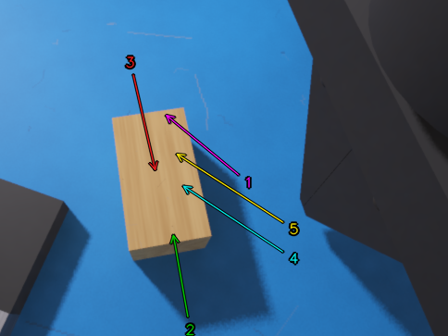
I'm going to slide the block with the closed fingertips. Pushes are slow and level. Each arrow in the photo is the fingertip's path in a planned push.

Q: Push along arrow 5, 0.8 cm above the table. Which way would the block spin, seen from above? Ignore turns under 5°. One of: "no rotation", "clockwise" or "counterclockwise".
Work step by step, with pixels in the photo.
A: The push goes from (283, 222) to (177, 154).
In the photo, it goes mostly left.
The center of mass is at (158, 183).
The push's line passes above the center of mass.
Pushing left, above the center of mass, turns it counterclockwise.
Answer: counterclockwise
